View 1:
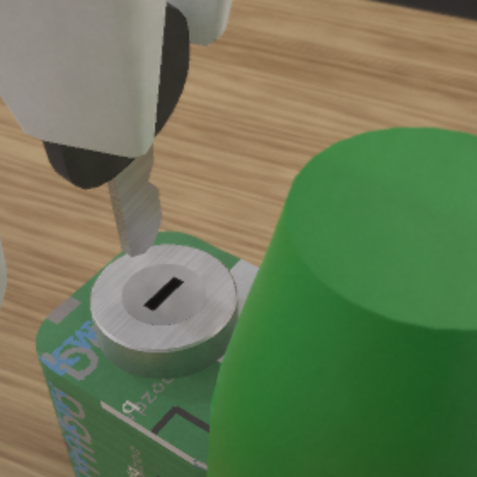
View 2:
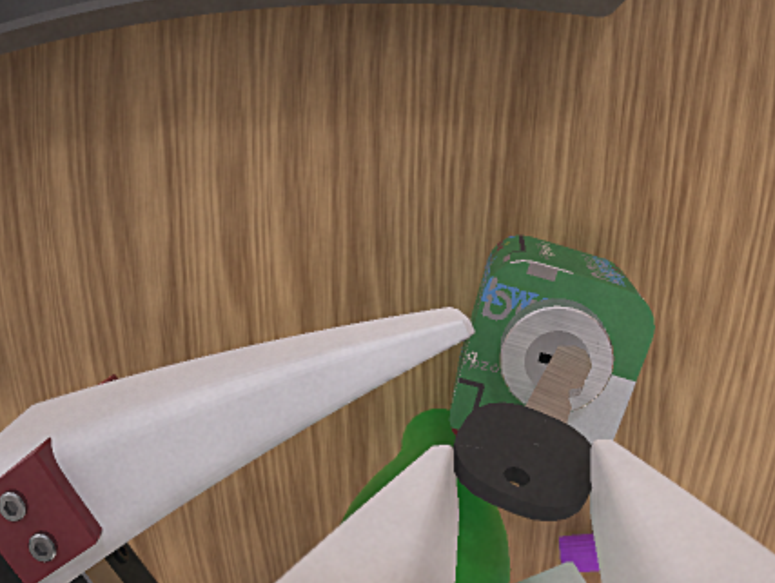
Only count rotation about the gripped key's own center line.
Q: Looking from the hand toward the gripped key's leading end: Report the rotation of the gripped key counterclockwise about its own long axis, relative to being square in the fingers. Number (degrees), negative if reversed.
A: -19

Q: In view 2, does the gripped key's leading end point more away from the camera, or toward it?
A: Away

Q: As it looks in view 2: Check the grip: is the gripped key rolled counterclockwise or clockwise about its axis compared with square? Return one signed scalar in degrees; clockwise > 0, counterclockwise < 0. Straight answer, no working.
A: 19
